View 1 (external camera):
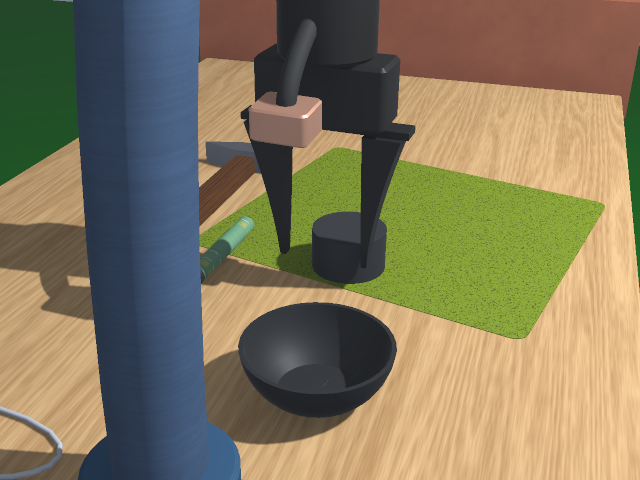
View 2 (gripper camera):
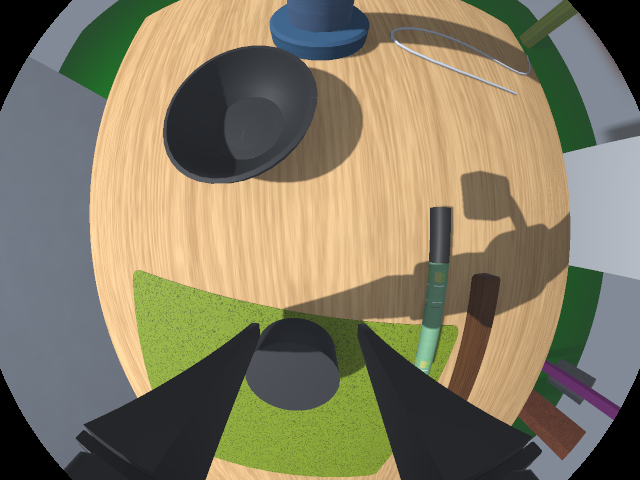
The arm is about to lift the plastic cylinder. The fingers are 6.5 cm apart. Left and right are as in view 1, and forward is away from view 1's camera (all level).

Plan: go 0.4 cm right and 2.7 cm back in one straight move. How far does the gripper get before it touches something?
All the way
